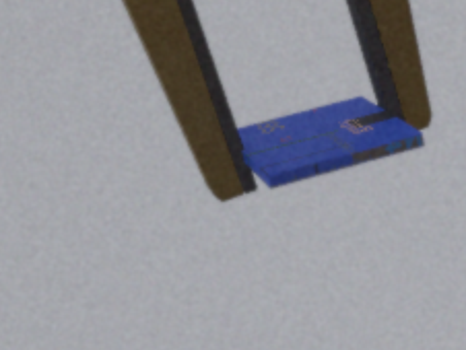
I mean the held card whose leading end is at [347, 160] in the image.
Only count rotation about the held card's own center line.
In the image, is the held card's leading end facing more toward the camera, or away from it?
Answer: Toward
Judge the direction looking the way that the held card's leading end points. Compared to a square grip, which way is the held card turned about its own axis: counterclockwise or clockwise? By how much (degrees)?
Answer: Counterclockwise, 5°
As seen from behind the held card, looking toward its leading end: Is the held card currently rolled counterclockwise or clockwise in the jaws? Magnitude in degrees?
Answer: Counterclockwise, 5°
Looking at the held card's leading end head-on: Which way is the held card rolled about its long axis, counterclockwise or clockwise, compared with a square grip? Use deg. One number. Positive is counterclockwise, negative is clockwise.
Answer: -5
